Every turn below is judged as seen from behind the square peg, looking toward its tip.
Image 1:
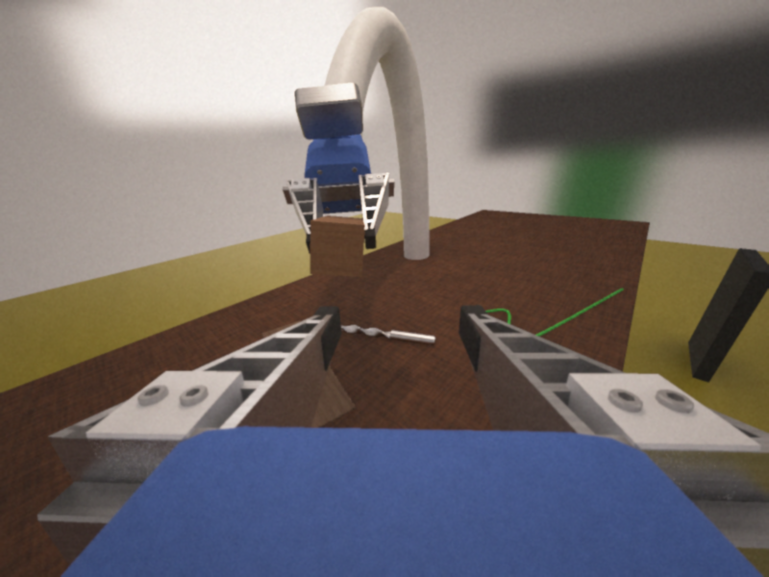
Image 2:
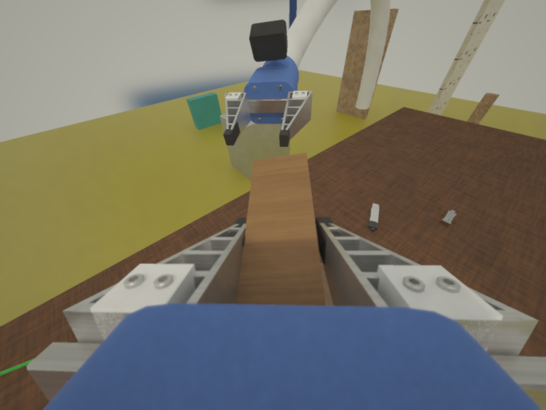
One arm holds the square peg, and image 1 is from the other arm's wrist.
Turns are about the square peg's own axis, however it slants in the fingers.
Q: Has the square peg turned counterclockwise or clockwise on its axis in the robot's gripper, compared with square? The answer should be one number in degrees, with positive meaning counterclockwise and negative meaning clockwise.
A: 9

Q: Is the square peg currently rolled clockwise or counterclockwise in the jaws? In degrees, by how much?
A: 9° counterclockwise
